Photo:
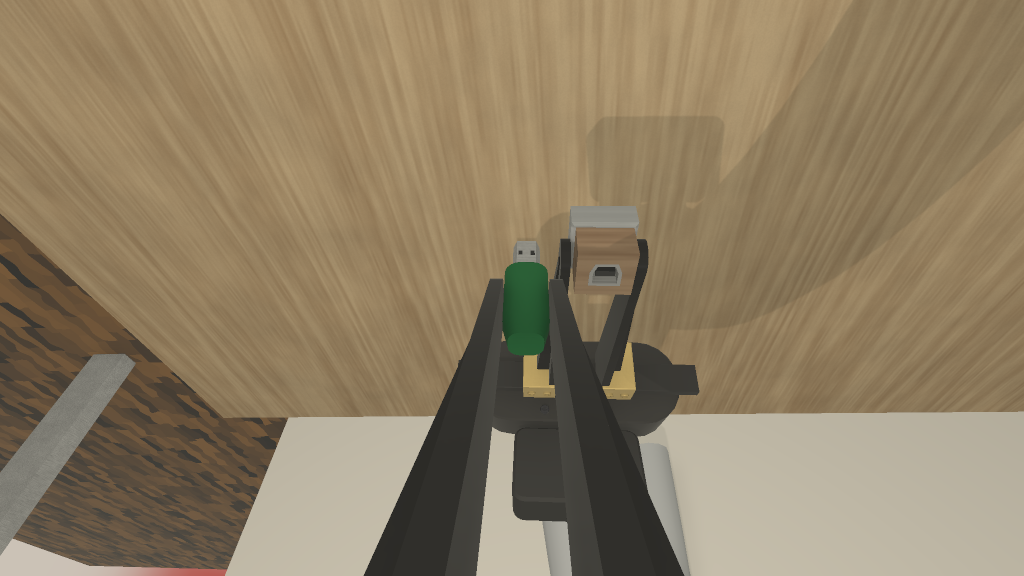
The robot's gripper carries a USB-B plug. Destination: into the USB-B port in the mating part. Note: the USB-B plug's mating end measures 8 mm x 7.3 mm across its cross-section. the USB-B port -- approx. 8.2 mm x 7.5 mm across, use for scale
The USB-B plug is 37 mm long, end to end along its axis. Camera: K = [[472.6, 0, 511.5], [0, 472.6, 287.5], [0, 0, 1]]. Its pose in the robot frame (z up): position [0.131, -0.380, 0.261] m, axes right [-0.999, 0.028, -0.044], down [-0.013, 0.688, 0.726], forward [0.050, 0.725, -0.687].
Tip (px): [526, 249]
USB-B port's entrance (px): [605, 275]
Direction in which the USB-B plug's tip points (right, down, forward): [0.03, -0.71, 0.71]
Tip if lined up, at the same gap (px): [606, 281]
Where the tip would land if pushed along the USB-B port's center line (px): [526, 243]

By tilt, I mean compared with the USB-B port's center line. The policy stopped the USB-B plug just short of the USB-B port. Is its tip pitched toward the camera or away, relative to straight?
Its tip is pitched away from the camera.

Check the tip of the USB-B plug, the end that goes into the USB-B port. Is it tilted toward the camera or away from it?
Away from it

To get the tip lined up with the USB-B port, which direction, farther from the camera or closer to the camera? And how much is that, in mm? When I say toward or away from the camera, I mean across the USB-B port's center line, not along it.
15.7 mm farther

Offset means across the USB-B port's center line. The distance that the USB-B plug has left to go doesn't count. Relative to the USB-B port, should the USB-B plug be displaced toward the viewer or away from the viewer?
Away from the viewer

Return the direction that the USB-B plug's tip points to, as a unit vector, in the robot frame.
[0.02, 0.03, -1.00]

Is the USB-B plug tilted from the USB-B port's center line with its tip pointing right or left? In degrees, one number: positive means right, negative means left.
-1.2

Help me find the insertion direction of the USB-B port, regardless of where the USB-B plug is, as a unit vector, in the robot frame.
[0.00, 0.00, -1.00]

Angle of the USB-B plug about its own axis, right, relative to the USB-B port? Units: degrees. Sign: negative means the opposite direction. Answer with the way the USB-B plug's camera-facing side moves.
+0.6

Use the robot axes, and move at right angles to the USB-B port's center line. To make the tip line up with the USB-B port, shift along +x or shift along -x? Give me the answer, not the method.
-x
